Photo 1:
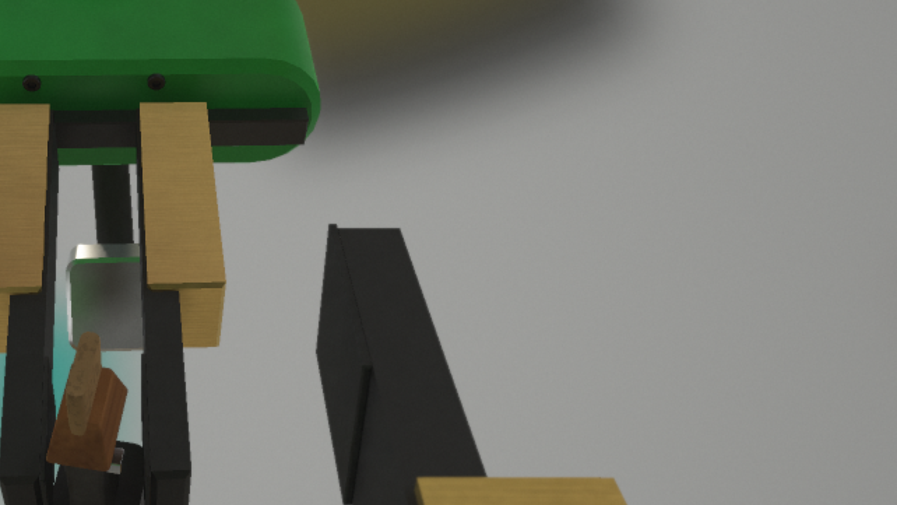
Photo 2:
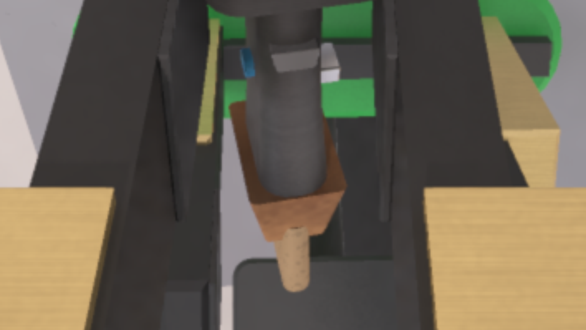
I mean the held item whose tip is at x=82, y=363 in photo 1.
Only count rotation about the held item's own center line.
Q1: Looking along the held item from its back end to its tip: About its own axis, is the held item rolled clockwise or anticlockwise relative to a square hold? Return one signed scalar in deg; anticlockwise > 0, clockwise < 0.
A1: +12
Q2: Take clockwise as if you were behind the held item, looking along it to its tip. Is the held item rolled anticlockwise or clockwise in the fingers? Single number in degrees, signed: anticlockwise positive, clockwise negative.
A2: +12
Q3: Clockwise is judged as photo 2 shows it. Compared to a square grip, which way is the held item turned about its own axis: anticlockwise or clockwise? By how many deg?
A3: anticlockwise, 12°
